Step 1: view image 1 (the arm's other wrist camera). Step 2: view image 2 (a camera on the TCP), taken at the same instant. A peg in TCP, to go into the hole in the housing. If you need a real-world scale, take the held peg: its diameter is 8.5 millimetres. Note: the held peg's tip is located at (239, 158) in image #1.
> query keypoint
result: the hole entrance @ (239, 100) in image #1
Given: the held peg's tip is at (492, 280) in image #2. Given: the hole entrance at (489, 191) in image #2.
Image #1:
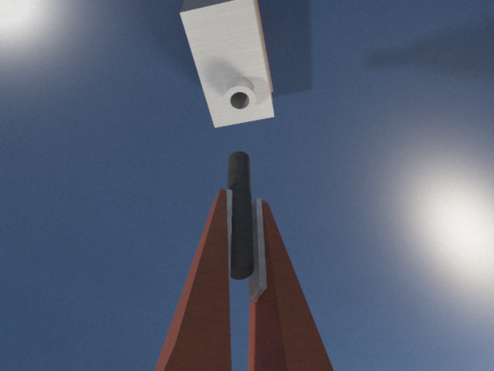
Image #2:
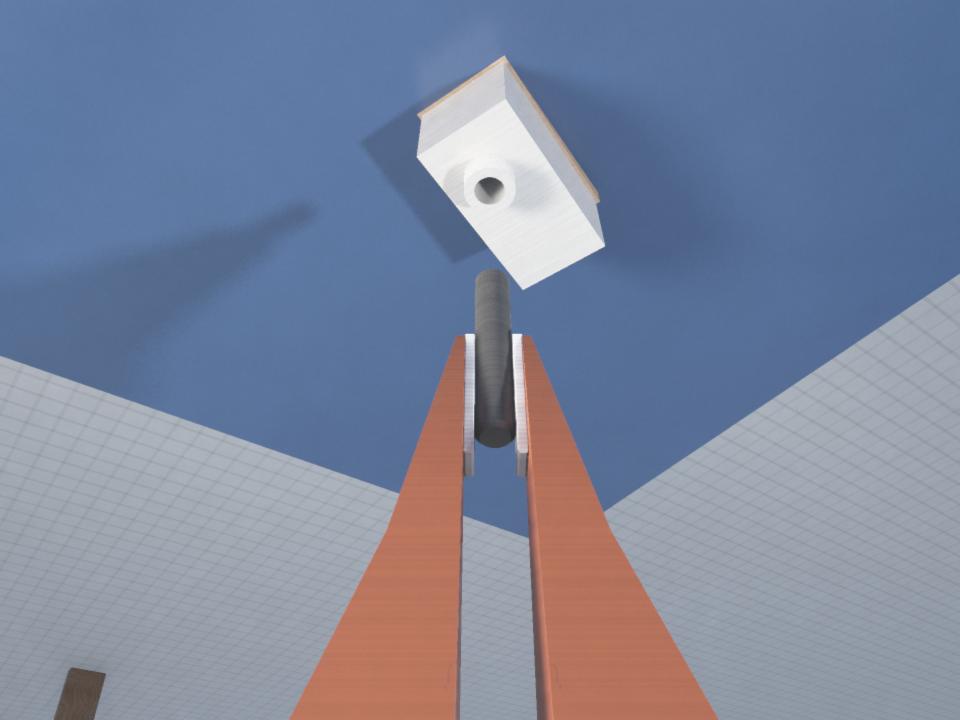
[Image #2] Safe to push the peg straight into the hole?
Yes. It's lined up and straight, so slide it straight in.
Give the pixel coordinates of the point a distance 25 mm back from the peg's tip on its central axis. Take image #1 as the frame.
(239, 203)
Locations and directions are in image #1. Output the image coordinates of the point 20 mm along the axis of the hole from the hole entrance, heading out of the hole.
(239, 123)
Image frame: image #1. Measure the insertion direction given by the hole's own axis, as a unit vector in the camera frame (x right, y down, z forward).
[0.00, -0.65, 0.76]
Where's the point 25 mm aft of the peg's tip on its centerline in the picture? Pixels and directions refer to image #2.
(493, 345)
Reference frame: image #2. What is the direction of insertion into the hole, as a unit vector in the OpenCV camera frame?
[0.00, -0.67, 0.74]
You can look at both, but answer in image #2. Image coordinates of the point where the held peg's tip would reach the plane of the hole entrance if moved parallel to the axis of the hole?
(490, 190)
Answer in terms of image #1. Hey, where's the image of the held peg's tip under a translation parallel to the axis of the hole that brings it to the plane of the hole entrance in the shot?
(239, 100)
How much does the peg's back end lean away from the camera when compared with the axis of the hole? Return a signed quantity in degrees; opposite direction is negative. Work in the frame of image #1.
0
